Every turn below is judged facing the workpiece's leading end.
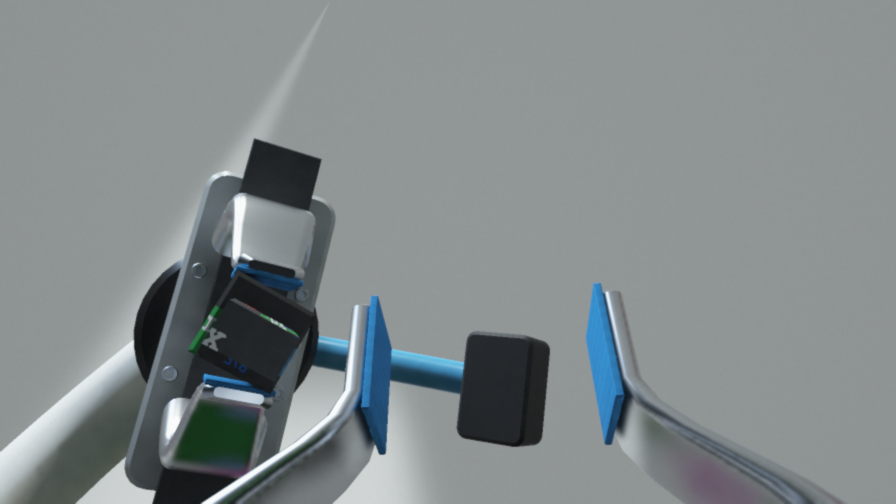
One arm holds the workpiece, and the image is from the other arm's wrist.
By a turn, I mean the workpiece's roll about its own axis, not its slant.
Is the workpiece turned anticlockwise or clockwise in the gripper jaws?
Clockwise

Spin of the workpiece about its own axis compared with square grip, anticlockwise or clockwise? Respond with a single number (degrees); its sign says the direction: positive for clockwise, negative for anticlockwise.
+17

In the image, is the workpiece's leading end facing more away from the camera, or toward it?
Toward
